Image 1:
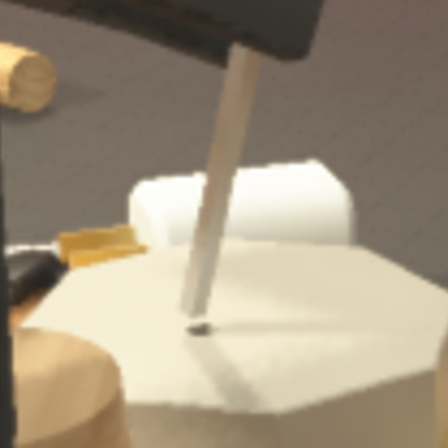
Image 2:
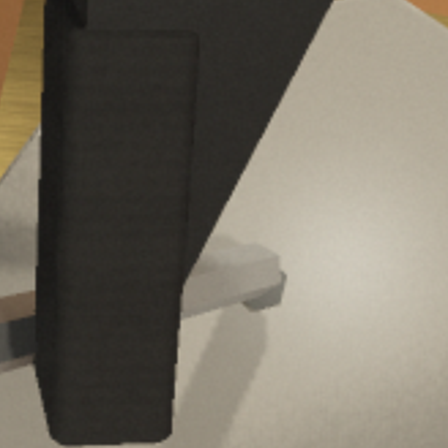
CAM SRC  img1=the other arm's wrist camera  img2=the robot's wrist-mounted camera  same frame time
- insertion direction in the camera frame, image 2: [0.21, -0.01, 0.98]
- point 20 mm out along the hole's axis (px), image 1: (198, 228)
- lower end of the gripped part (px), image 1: (192, 310)
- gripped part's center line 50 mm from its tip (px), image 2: (31, 327)

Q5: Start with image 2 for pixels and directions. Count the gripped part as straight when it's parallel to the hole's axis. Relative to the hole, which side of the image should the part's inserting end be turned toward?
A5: Left

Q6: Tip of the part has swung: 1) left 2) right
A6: 2
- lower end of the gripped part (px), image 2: (258, 269)

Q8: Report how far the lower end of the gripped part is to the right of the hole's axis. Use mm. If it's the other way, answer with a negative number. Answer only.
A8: 0.3

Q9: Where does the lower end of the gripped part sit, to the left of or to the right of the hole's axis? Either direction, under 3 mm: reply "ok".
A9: ok
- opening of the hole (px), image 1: (202, 330)

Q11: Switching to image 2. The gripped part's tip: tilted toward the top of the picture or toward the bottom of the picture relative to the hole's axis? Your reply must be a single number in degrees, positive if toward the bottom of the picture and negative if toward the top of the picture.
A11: -5

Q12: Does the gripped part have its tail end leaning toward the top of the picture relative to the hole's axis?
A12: no
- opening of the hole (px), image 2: (258, 284)

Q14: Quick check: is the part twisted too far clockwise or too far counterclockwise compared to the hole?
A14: counterclockwise

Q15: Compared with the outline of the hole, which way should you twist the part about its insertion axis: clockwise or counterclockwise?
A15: Twist it clockwise.
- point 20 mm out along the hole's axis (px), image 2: (247, 286)
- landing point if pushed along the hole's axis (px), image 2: (260, 269)

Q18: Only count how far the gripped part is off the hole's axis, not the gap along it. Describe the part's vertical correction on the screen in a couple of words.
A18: Move it down
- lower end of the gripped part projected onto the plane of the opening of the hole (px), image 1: (193, 331)
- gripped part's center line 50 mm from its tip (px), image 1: (241, 76)

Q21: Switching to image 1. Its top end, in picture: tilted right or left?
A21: right
